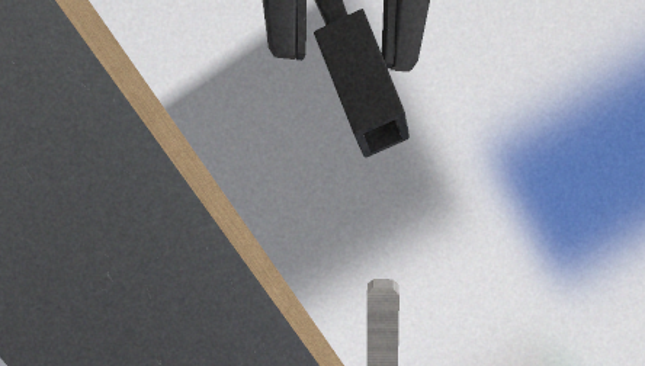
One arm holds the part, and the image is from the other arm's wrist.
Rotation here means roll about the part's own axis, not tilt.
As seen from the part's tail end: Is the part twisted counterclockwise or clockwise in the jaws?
clockwise
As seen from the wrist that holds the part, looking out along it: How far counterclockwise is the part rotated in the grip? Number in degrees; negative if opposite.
-22.9
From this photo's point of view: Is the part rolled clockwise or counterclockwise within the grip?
counterclockwise
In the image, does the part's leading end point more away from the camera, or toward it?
toward
